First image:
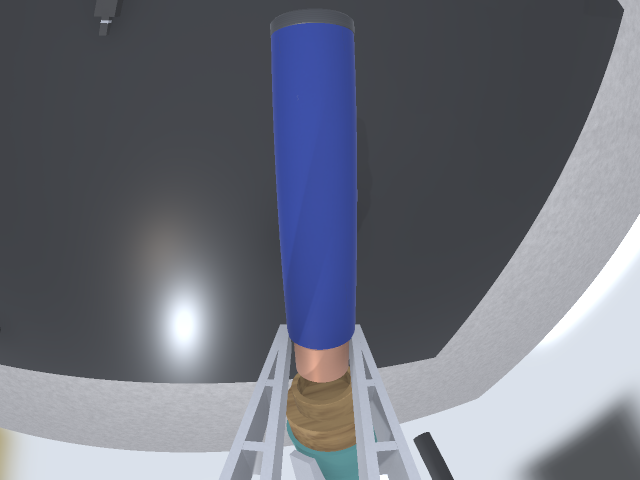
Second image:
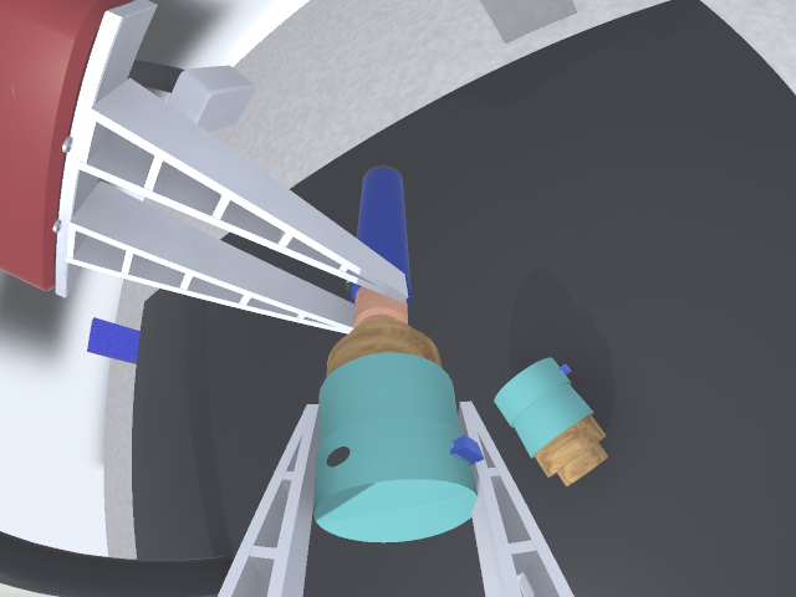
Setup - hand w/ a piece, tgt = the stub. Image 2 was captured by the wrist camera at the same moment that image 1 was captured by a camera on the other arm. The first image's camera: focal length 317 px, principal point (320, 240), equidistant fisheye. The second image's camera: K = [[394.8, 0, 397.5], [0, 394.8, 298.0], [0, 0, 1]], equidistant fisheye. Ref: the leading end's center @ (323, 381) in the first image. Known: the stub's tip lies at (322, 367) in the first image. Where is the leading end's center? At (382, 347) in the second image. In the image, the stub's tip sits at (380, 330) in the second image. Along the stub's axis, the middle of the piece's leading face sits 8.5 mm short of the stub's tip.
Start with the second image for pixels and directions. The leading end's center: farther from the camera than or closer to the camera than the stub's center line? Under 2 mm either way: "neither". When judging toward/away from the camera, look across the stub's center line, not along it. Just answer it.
neither
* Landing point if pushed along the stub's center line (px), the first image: (323, 366)
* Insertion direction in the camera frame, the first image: [-0.03, -0.95, -0.32]
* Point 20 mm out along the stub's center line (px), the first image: (323, 399)
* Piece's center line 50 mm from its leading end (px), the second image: (392, 467)
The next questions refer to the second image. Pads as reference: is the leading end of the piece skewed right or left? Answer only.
Left
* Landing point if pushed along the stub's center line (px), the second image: (382, 330)
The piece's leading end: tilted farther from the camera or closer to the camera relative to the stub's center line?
Farther
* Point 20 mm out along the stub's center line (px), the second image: (380, 372)
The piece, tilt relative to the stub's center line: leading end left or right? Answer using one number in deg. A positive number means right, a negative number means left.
-3.3
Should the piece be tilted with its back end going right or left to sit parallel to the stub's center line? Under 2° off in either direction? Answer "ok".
Left
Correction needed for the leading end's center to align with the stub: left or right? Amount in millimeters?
Left, 0.6 mm
